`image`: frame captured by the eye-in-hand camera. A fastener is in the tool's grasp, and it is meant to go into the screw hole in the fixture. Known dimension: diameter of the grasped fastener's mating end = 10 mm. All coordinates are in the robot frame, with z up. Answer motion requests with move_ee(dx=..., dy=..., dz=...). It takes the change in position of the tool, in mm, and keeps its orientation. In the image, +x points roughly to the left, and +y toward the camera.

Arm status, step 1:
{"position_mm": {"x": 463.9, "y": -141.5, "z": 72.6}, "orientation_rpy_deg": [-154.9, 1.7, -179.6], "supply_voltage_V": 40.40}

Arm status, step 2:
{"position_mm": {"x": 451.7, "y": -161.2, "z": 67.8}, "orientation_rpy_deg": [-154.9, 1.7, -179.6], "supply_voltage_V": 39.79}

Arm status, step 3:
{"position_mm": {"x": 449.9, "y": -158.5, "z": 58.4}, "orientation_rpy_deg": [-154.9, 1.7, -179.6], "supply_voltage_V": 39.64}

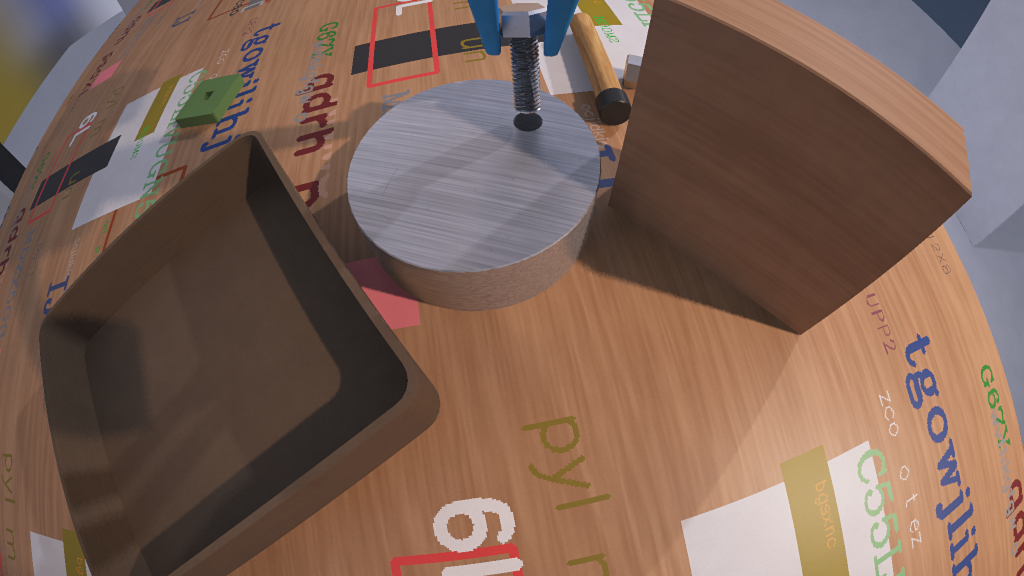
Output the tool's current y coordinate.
-158.5 mm

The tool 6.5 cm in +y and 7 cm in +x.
move_ee(dx=70.0, dy=65.0, dz=0.0)

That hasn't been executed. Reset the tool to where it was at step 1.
move_ee(dx=14.0, dy=17.0, dz=14.2)

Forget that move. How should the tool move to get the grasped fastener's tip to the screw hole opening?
move_ee(dx=0.0, dy=0.3, dz=-6.3)
